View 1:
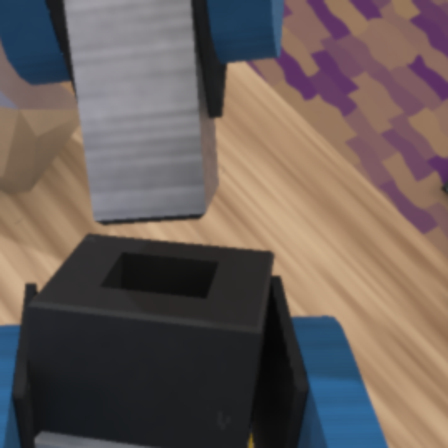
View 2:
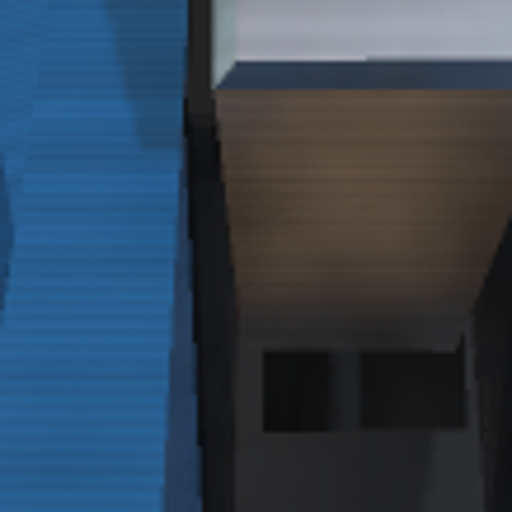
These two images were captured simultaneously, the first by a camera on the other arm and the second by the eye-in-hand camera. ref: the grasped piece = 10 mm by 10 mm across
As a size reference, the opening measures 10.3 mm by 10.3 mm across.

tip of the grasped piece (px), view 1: (159, 209)
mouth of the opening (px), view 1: (161, 273)
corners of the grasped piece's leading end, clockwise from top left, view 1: (124, 200), (211, 194), (199, 219), (103, 225)
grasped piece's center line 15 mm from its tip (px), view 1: (142, 33)
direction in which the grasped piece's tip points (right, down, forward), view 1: [0.13, 0.88, 0.45]
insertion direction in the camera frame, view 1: [-0.02, 0.87, 0.50]
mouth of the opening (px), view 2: (363, 329)
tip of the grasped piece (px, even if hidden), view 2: (348, 250)
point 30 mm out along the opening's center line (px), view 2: (264, 181)
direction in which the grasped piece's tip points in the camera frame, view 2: [0.04, 0.24, 0.97]
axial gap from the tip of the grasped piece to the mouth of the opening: 7.2 mm
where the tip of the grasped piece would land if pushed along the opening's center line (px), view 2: (366, 281)
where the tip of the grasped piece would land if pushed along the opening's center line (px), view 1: (155, 282)

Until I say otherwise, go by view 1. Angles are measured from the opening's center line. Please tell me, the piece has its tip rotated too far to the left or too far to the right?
Too far to the right.

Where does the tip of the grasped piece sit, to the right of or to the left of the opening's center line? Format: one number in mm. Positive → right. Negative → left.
-0.6

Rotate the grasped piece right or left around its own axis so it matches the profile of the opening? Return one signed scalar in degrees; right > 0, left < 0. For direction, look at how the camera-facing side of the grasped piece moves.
0

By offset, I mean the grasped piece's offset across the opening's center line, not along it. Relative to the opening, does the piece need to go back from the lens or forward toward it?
Back from the lens, 2.4 mm.

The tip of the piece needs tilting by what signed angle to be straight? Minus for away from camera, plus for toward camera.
-2°

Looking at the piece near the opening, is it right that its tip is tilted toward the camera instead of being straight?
Yes
